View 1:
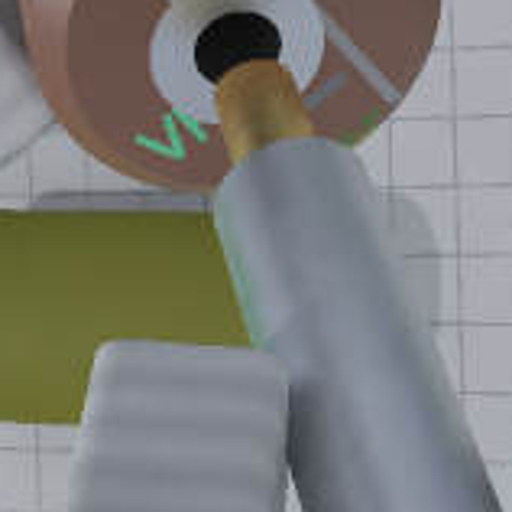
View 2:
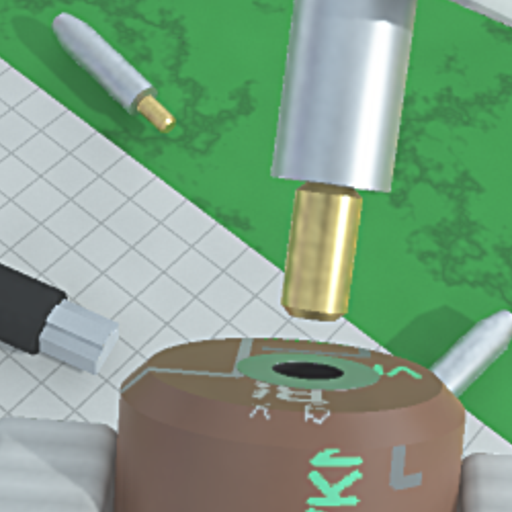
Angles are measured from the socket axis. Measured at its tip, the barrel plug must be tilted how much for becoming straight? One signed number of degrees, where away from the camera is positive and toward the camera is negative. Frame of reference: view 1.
+6.7°
